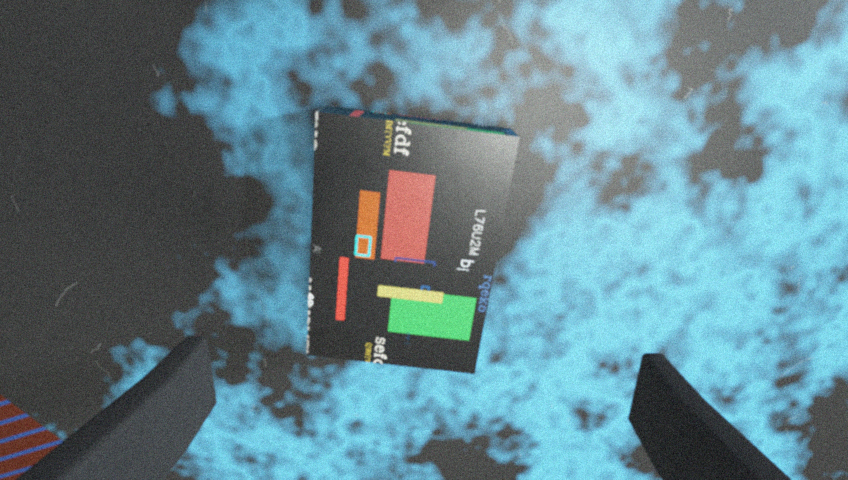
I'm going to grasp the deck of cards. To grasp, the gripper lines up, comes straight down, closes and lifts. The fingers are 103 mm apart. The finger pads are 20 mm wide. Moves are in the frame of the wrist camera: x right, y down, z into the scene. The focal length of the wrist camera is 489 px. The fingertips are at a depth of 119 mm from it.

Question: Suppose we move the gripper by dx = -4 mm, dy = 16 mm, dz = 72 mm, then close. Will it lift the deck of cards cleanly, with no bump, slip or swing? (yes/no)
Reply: no

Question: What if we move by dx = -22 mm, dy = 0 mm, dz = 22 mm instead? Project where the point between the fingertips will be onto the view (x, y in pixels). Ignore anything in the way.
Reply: [347, 357]

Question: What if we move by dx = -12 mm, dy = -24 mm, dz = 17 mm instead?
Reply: [381, 274]

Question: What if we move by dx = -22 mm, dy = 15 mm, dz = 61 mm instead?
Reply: [362, 372]

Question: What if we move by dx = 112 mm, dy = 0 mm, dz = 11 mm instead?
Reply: [843, 368]

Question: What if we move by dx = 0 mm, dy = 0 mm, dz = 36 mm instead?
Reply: [423, 347]

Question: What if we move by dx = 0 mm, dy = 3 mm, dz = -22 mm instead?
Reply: [422, 428]

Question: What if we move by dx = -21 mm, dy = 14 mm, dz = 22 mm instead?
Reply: [348, 406]
